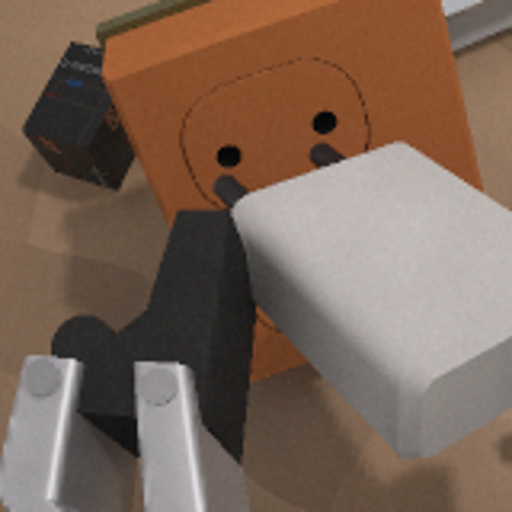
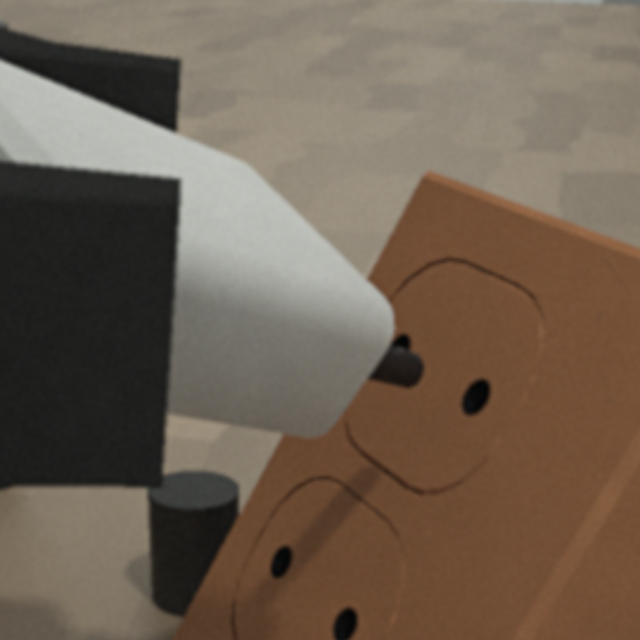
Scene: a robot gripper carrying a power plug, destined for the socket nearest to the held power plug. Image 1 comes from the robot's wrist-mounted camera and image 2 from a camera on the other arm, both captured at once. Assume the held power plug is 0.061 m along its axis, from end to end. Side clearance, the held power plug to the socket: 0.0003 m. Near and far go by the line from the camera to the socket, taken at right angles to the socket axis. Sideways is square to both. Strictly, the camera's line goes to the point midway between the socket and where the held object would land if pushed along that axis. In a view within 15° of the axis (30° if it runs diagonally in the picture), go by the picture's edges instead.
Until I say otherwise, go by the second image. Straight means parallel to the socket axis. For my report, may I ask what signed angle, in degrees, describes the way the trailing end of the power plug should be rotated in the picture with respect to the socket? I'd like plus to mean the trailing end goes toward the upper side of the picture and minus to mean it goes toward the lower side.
+7°
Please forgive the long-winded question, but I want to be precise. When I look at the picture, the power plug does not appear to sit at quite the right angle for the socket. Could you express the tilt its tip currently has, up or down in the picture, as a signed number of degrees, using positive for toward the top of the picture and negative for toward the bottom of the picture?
+7°
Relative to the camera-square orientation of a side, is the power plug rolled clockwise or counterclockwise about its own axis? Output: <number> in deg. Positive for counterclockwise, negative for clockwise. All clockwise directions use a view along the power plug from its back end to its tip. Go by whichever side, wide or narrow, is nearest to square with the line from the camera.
-23
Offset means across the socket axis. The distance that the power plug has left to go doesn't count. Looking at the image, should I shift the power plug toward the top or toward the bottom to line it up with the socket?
Shift it toward the bottom of the image.
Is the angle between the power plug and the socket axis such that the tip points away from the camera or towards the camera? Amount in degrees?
away, 20°
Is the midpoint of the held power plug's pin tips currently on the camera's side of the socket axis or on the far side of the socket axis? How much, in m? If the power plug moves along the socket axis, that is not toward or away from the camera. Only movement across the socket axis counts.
far side, 0.0024 m
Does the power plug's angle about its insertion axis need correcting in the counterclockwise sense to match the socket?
Yes.
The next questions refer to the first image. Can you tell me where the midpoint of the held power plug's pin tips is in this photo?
[271, 167]
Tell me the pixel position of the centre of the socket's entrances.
[277, 139]
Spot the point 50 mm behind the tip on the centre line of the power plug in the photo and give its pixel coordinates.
[459, 324]
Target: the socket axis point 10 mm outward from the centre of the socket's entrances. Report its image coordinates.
[285, 164]
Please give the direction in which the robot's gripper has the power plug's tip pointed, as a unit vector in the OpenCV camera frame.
[-0.61, -0.38, 0.69]
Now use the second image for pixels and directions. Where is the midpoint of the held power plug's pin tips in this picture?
[364, 324]
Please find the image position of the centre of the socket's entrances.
[435, 372]
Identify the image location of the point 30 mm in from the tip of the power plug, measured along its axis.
[197, 274]
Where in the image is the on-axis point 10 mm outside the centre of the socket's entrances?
[378, 341]
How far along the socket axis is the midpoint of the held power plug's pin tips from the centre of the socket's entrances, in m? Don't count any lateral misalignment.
0.0115 m
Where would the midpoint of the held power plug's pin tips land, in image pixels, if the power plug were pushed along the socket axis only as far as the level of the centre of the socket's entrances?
[429, 359]
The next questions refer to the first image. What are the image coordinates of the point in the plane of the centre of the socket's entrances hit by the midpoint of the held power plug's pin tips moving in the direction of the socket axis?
[263, 139]
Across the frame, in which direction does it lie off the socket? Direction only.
left
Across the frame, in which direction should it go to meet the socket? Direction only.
right
